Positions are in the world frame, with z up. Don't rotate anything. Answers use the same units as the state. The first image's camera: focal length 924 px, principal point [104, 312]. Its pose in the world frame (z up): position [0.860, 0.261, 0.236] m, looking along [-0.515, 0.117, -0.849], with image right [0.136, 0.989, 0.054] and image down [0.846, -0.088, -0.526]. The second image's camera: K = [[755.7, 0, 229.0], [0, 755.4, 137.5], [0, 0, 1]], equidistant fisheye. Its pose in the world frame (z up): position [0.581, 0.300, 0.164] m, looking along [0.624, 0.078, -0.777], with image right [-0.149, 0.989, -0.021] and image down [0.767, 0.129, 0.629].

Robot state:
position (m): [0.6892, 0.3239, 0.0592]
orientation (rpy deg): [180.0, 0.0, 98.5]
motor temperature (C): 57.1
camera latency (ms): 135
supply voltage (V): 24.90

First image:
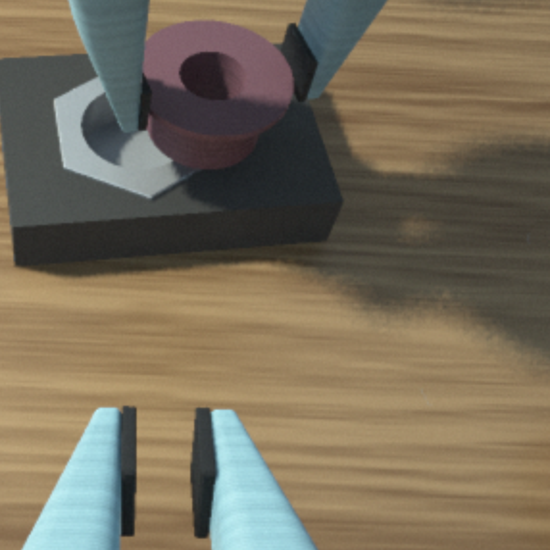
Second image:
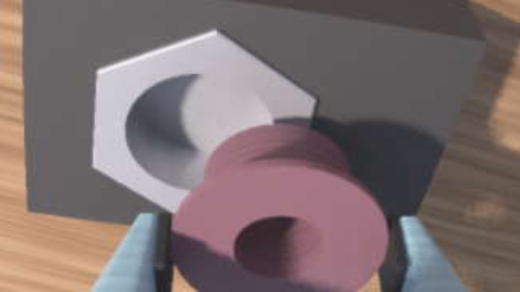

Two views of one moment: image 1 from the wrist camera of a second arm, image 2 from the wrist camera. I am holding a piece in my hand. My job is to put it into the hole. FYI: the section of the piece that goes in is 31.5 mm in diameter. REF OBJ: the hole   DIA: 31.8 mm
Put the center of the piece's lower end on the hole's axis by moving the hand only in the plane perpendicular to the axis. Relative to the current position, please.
[-0.0058, -0.0175, 0.0000]
